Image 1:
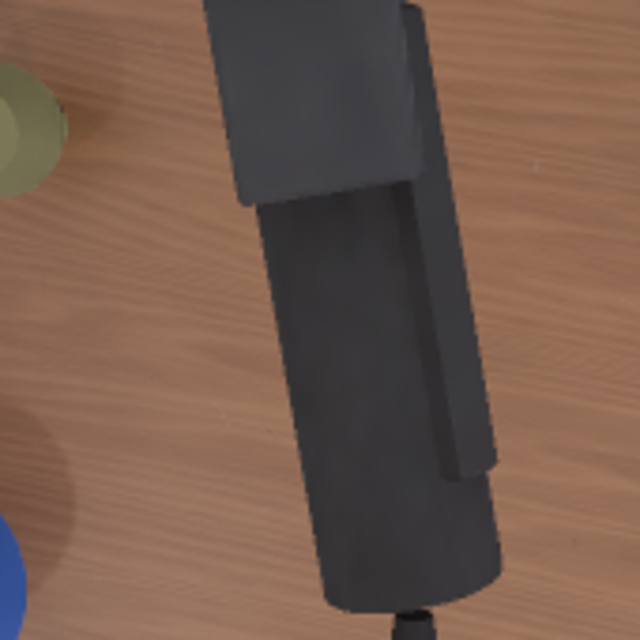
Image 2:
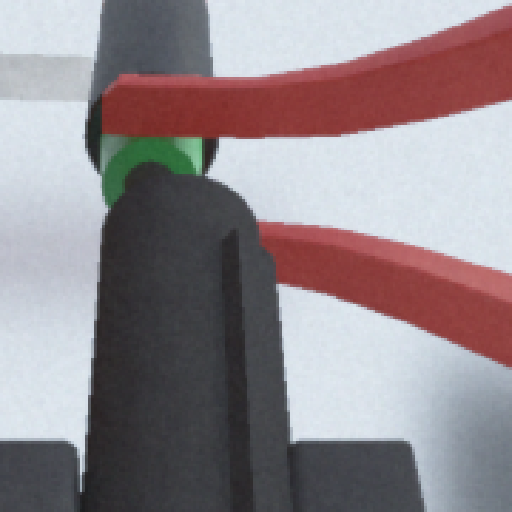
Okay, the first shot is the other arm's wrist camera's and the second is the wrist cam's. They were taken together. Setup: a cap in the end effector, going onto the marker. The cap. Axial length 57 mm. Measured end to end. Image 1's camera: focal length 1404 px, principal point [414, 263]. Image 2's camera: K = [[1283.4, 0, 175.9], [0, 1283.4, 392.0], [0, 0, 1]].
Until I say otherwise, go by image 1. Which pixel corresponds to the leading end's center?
[414, 583]
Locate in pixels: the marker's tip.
[414, 614]
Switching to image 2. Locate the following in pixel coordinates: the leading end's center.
[180, 239]
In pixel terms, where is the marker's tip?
[149, 223]
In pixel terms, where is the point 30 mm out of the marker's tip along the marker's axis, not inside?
[146, 356]
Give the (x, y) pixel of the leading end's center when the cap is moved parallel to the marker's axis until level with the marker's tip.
[180, 222]
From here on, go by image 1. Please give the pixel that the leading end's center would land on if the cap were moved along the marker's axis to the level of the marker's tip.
[414, 626]
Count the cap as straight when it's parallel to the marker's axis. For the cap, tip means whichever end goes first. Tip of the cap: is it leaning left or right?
Right.
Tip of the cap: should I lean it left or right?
Left.
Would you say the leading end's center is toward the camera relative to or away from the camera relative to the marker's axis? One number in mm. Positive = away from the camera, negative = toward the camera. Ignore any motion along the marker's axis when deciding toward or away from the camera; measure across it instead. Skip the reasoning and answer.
-3.5
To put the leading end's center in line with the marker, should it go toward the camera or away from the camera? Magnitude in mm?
Away, 3.5 mm
